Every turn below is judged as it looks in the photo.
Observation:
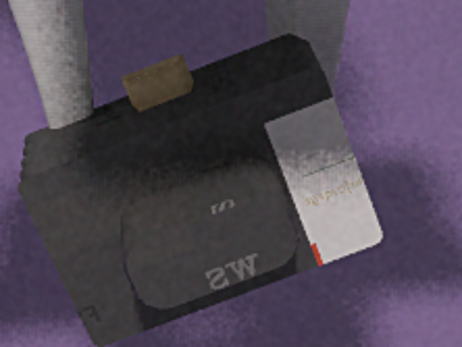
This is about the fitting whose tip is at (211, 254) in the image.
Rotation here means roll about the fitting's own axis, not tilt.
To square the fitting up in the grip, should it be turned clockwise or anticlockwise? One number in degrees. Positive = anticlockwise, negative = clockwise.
-17
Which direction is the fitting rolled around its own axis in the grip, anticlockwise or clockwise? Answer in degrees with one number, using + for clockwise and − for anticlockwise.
-17
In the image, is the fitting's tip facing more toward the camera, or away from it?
toward
